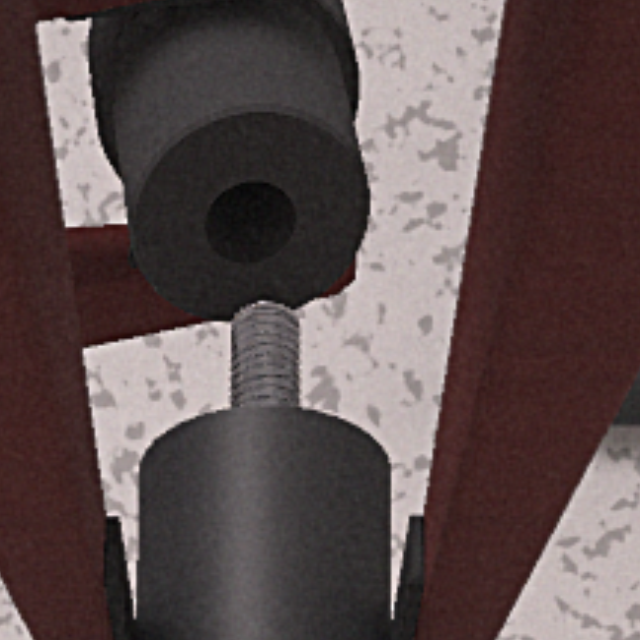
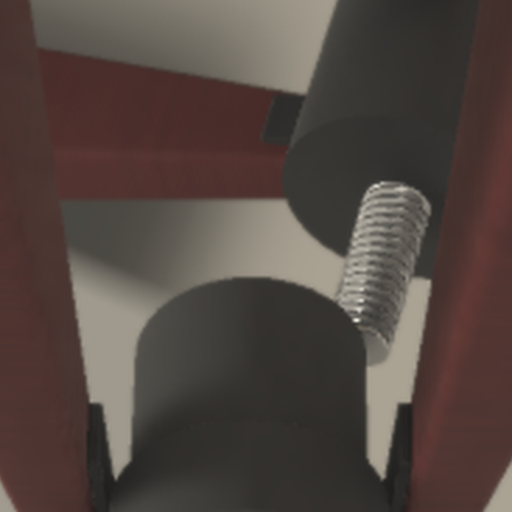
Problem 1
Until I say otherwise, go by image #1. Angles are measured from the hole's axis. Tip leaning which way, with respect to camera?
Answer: Toward the camera.
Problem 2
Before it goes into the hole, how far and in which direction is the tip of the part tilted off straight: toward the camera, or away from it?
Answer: 15.0° toward the camera
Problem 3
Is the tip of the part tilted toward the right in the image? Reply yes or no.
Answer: yes
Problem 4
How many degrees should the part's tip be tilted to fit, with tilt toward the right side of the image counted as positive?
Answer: -9.7°
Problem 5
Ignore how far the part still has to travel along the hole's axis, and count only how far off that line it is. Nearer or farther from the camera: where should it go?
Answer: nearer
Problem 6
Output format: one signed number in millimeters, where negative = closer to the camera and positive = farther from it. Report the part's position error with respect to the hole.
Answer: 9
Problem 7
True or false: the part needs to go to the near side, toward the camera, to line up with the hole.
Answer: True
